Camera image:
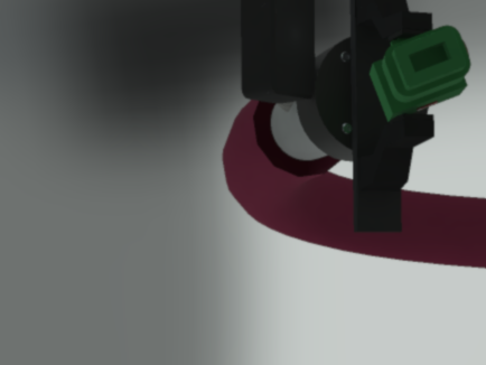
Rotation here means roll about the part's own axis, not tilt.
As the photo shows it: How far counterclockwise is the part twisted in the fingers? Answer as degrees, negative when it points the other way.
+20
